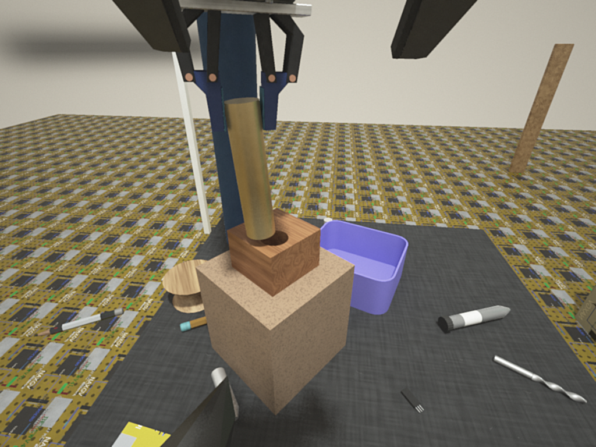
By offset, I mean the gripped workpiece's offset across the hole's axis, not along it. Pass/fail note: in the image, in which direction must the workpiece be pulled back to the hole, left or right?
Right

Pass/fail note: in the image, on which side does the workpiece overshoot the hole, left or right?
Left

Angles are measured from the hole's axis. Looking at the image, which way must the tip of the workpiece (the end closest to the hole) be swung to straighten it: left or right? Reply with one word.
left

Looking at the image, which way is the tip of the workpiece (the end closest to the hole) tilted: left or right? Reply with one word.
right

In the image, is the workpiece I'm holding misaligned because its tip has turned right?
Yes

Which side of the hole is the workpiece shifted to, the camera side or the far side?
The camera side, 3.4 mm.
